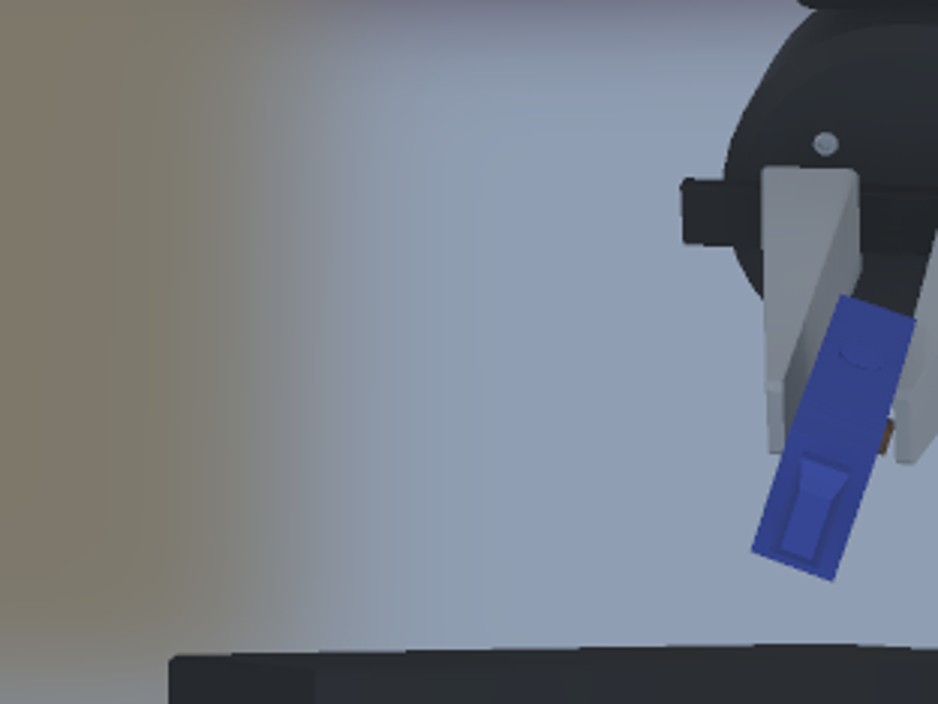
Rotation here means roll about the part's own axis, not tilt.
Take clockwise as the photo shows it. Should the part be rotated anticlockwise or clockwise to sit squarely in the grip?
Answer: Anticlockwise
